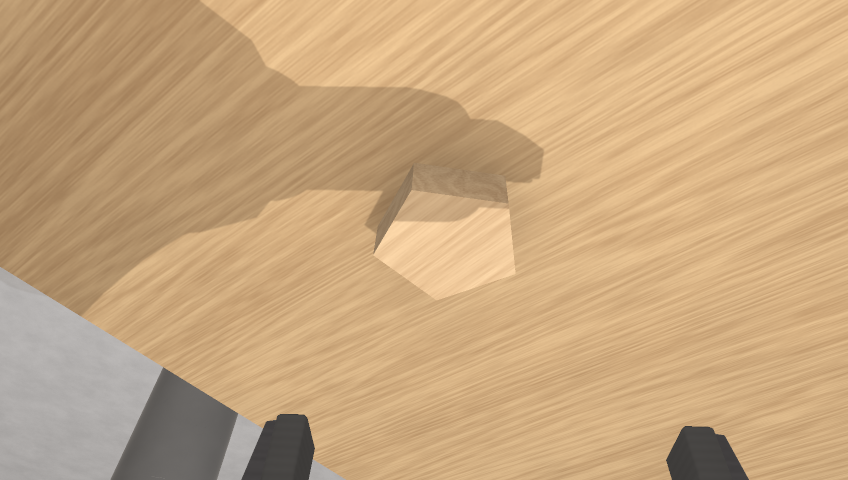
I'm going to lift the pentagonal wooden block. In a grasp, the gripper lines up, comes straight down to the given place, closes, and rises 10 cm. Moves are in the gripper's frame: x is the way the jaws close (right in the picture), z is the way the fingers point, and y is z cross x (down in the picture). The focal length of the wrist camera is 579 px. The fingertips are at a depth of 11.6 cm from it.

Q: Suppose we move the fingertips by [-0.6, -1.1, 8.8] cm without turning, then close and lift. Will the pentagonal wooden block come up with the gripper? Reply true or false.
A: false
